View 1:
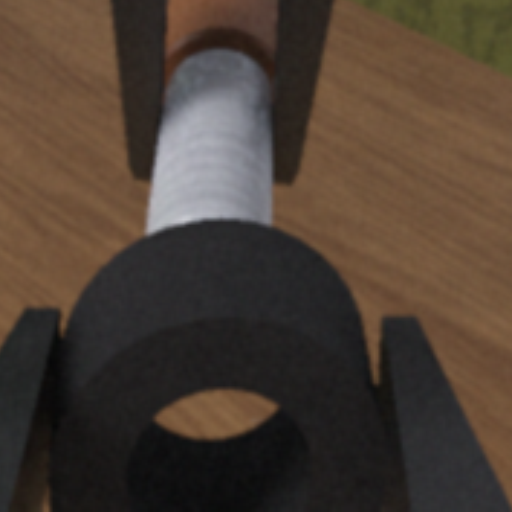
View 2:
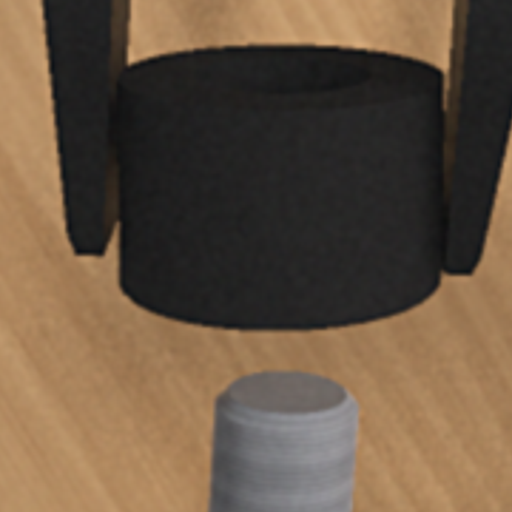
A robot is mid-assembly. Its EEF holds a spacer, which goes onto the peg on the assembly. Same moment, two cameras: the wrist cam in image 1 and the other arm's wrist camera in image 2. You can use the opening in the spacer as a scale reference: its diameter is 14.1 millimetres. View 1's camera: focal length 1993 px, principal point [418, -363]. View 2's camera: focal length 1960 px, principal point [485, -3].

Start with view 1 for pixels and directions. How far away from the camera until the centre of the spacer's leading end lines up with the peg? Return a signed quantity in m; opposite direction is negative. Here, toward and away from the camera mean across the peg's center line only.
-0.0028
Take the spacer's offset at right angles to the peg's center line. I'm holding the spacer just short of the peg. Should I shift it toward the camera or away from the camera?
I should shift it toward the camera.
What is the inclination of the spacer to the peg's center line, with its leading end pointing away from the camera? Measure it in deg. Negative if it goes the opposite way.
0
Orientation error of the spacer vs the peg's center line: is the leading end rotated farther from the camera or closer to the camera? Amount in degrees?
0°
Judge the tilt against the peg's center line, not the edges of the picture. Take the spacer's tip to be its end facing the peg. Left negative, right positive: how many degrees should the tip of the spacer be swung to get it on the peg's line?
3°
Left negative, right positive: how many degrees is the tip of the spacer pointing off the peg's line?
-3°
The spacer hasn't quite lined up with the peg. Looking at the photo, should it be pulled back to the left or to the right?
It should be pulled back to the left.
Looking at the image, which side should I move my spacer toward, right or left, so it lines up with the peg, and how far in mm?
Left, 1.1 mm
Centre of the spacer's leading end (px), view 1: [213, 360]
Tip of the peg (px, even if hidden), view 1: [205, 281]
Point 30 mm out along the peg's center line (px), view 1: [192, 478]
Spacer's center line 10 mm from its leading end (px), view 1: [217, 426]
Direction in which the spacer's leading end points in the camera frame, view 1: [-0.13, -0.16, 0.98]
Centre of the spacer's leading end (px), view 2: [281, 280]
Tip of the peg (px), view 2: [287, 391]
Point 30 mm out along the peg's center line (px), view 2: [311, 20]
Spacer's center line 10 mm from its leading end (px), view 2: [282, 158]
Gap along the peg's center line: 0.0082 m
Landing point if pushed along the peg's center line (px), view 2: [275, 378]
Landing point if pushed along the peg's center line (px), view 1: [216, 312]
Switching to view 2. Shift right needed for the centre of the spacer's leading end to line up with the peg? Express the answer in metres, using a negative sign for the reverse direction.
0.0011
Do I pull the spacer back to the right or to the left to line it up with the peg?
right
